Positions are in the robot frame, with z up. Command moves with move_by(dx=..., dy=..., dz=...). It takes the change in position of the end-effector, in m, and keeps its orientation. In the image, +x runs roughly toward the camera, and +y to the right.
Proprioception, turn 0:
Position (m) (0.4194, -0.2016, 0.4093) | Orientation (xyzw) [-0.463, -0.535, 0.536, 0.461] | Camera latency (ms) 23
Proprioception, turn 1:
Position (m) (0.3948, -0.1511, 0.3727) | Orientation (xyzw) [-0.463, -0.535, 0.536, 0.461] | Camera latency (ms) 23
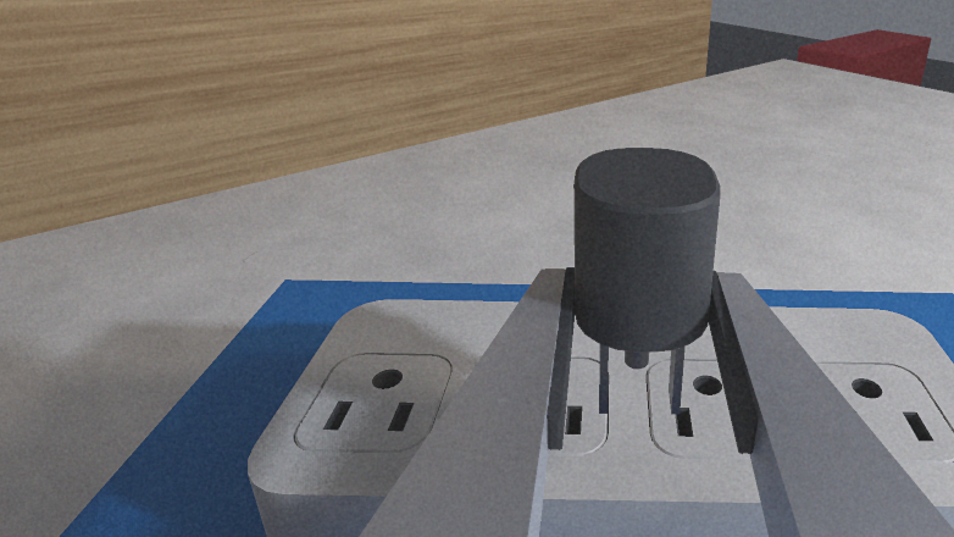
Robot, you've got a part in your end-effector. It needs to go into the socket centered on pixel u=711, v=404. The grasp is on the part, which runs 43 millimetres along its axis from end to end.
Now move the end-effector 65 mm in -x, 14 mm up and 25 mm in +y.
move_by(dx=-0.0650, dy=0.0250, dz=0.0140)
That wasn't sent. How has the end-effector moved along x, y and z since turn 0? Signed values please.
(-0.0246, 0.0505, -0.0366)
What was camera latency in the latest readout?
23 ms
